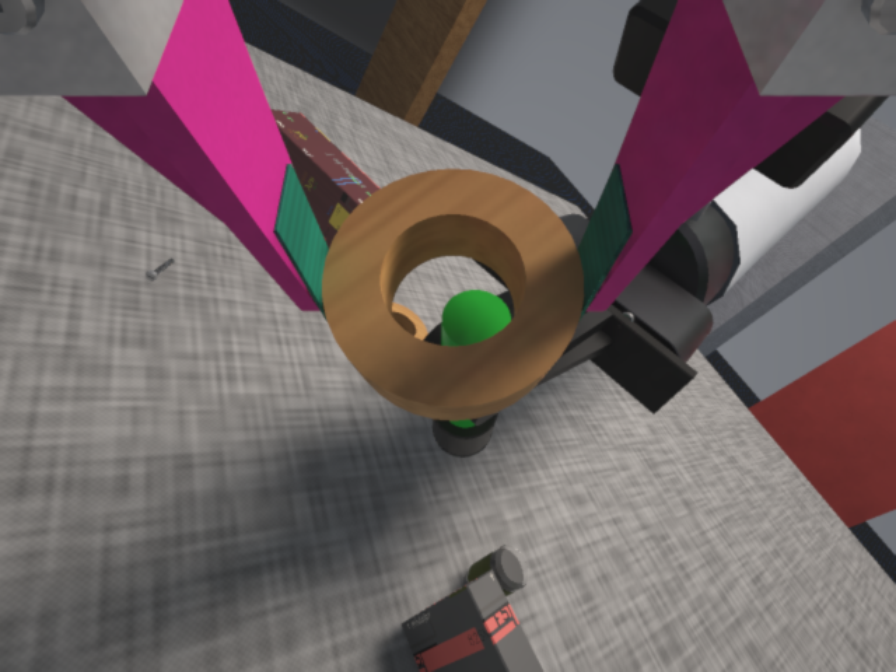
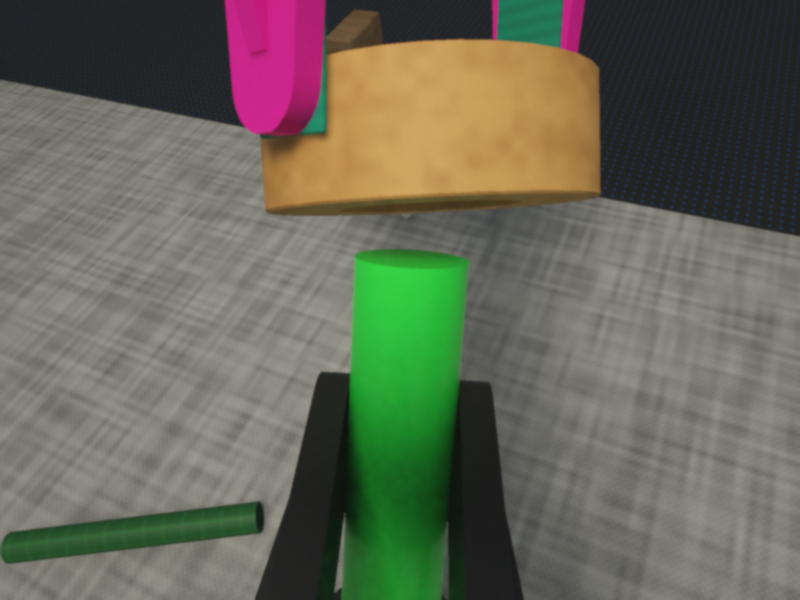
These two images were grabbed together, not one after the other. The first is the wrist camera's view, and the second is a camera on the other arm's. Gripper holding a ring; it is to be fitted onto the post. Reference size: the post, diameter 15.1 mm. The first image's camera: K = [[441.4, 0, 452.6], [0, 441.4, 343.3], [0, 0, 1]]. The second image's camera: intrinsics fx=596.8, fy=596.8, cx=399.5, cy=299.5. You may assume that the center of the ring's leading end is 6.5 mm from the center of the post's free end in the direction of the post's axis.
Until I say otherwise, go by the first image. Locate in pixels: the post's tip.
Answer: [476, 318]
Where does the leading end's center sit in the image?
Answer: [453, 310]
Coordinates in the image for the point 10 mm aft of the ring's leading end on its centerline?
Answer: [453, 289]
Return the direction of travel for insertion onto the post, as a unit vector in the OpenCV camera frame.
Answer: [-0.02, 0.46, 0.89]
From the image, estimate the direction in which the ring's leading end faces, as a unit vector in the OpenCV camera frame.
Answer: [0.00, 0.31, 0.95]
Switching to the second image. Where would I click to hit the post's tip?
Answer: [411, 258]
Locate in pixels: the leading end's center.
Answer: [430, 206]
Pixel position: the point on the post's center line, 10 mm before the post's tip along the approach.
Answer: [416, 181]
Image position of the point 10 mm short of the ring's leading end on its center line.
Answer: [427, 132]
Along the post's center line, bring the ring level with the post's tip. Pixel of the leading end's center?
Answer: [427, 253]
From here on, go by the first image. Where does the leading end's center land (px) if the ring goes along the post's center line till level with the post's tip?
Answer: [452, 326]
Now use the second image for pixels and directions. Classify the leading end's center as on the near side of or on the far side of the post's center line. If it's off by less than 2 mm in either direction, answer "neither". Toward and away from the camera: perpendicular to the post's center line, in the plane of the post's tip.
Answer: far side
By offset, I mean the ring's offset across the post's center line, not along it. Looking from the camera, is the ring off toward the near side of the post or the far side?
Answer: Far side
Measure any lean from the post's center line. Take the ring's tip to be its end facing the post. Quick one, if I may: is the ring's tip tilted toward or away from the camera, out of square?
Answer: Toward
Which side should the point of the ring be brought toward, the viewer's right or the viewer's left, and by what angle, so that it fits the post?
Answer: The viewer's left, 6°
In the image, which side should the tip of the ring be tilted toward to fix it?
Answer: Left
